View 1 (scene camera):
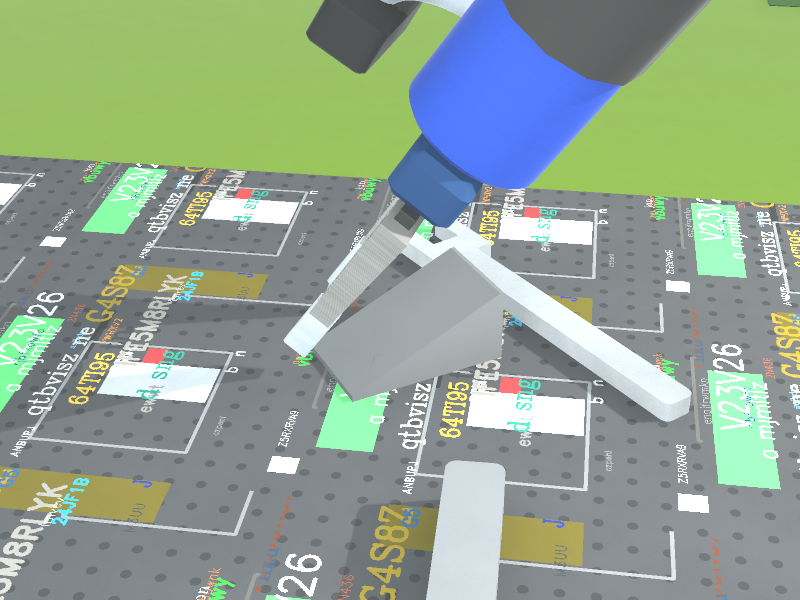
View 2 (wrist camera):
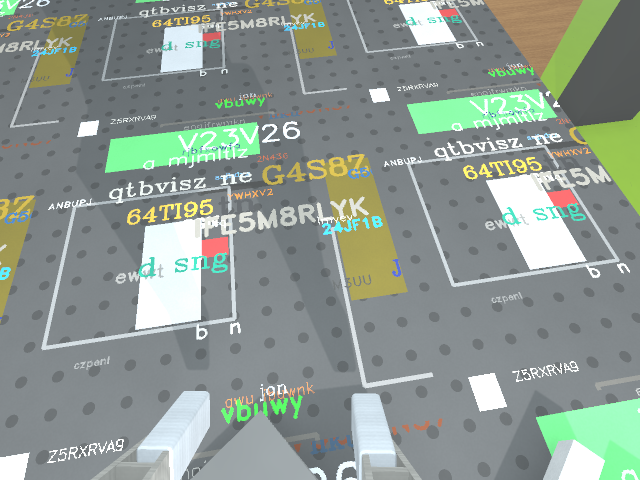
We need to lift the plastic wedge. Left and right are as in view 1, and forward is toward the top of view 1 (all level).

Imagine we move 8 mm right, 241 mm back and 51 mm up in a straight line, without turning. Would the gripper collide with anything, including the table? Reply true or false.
false
